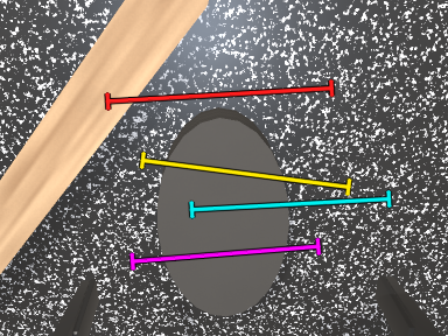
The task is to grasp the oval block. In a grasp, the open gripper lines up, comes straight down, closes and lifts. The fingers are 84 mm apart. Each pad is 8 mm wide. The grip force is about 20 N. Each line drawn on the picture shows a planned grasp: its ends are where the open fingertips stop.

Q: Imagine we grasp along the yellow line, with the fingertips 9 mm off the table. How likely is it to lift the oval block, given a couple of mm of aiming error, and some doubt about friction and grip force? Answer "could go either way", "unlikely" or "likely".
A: likely
